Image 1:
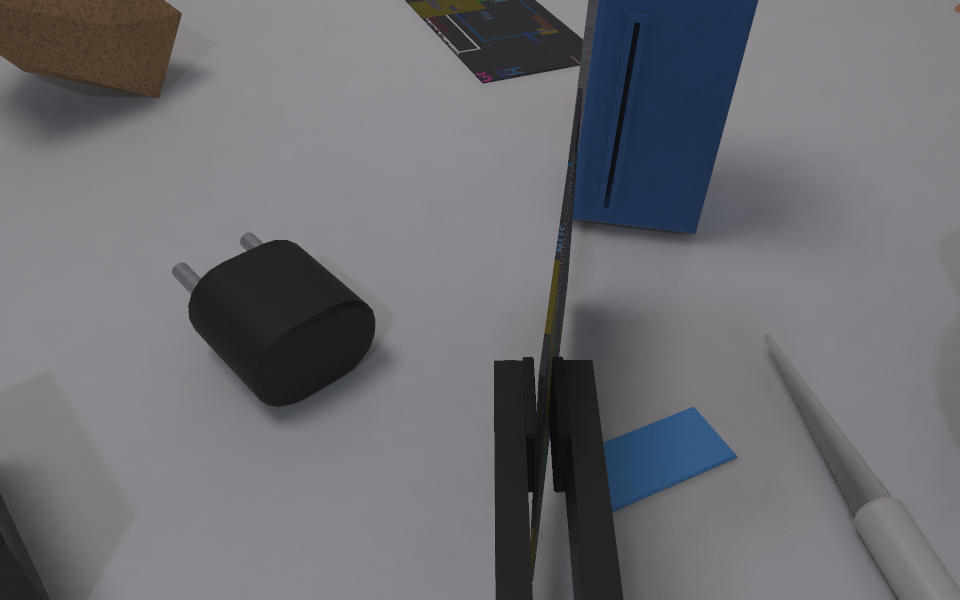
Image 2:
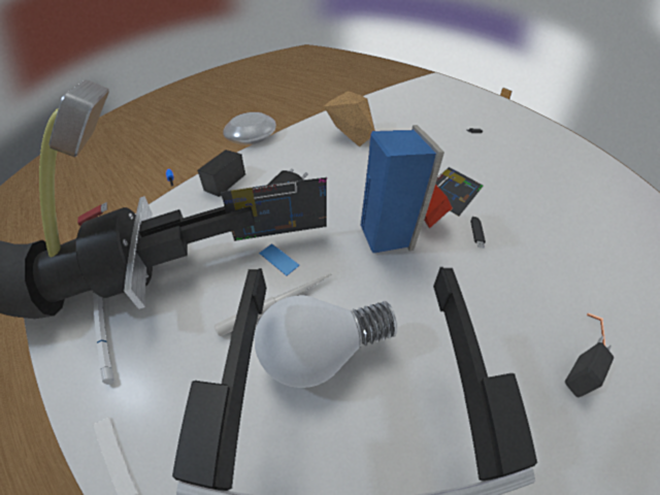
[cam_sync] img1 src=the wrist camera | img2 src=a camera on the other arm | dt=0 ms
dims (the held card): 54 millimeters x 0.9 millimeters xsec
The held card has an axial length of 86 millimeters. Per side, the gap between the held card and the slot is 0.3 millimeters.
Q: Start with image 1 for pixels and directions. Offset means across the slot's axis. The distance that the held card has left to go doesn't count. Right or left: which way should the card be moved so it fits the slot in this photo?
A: right
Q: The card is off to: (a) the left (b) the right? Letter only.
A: a
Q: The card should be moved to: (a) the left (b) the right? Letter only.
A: b
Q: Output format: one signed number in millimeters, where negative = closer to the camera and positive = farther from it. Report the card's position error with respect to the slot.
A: 1.6
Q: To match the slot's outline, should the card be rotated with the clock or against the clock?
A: with
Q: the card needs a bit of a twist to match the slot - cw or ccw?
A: cw
